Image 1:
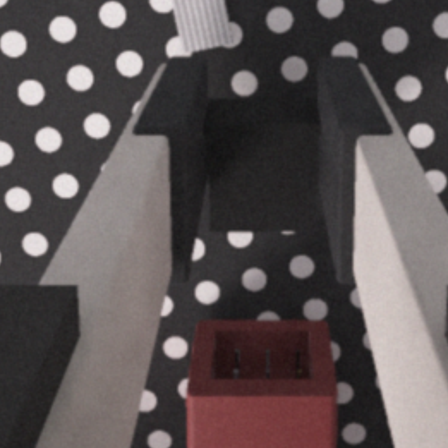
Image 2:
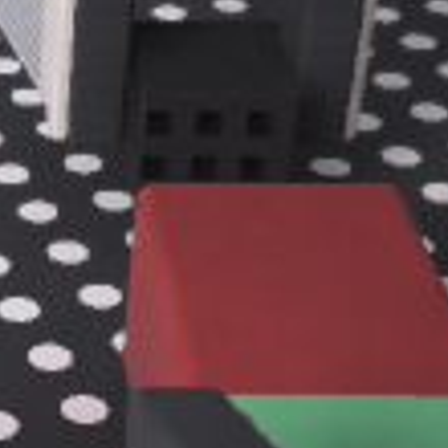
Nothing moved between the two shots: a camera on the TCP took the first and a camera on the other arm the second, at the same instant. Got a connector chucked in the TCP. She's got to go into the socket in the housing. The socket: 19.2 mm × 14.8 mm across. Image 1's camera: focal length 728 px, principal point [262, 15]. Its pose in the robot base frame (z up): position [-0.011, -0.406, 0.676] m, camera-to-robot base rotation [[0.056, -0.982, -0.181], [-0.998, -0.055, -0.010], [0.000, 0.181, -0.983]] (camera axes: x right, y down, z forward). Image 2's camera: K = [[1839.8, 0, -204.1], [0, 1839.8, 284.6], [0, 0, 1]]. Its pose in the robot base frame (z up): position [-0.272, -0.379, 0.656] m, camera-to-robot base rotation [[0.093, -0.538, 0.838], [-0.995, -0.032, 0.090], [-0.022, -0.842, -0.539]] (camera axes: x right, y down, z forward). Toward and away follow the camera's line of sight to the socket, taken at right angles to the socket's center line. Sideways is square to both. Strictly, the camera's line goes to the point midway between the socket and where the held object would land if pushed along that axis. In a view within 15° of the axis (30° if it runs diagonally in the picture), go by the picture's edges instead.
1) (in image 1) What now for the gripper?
It's lined up and straight, so guide it straight in.

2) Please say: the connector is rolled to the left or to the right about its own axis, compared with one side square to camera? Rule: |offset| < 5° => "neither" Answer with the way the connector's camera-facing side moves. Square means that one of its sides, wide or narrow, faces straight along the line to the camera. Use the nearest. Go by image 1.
neither

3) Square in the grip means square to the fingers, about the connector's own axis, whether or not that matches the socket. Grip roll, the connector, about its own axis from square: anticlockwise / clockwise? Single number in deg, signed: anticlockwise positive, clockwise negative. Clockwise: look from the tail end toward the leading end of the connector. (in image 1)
1
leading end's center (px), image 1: [262, 214]
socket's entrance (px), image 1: [262, 353]
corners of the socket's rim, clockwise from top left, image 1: [214, 330], [309, 330], [314, 379], [209, 379]
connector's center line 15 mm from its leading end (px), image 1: [262, 137]
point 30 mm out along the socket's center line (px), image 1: [262, 208]
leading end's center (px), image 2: [216, 146]
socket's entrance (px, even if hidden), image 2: [256, 274]
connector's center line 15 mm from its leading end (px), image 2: [197, 90]
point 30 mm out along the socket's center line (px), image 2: [213, 142]
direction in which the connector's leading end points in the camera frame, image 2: [-0.04, 0.54, -0.84]
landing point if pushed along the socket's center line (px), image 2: [257, 274]
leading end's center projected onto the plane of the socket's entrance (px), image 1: [262, 353]
